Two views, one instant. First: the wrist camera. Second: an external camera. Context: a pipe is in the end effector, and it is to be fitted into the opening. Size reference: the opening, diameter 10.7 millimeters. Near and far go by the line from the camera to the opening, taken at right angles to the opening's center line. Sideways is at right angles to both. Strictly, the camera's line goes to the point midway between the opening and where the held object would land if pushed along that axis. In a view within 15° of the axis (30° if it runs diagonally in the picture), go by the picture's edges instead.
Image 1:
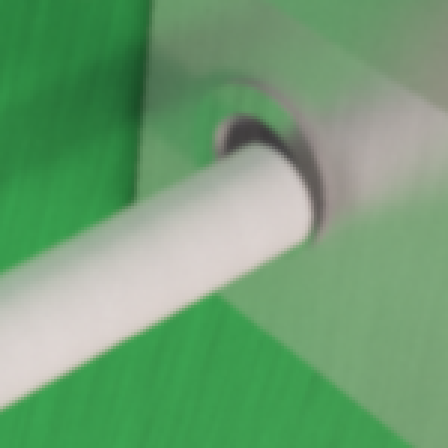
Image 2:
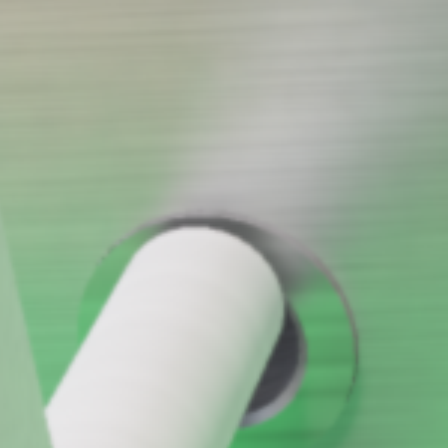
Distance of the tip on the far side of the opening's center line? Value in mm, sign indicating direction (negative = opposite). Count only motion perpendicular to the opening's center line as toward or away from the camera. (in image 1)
-2.4

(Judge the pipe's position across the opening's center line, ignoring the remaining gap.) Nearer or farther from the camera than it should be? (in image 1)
nearer

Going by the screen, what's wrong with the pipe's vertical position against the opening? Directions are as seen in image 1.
It's low

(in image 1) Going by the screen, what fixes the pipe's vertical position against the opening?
Bring it higher

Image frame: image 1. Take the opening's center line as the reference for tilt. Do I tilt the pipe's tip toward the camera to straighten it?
No.

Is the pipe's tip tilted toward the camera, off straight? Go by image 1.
Yes.
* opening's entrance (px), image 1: (256,170)
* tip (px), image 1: (271,195)
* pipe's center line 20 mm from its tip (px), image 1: (111,281)
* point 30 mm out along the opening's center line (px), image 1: (16,292)
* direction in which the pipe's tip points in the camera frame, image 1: [0.82, -0.42, 0.39]
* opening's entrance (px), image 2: (216,346)
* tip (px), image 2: (202,303)
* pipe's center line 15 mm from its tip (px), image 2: (157,392)
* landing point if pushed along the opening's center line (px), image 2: (208,294)
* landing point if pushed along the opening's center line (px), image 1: (282,189)

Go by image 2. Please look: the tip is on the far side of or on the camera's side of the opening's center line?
camera's side

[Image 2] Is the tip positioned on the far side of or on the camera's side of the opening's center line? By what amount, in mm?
3.0 mm to the camera's side

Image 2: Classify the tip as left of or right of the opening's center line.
left

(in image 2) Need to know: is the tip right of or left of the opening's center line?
left
